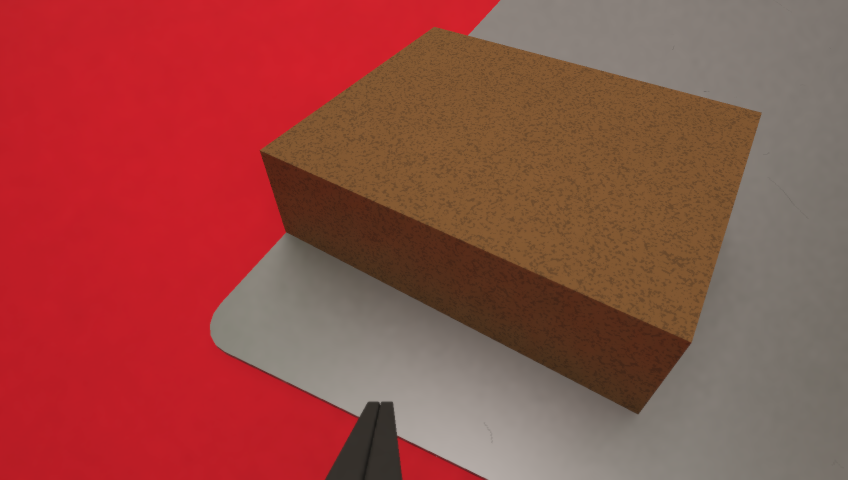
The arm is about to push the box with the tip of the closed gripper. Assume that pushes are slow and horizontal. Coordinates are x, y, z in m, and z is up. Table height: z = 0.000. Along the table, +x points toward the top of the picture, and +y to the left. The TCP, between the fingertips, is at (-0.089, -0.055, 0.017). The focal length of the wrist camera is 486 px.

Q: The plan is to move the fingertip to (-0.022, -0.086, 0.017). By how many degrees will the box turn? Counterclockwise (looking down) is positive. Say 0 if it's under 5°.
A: 0

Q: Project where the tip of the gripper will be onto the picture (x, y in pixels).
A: (495, 212)
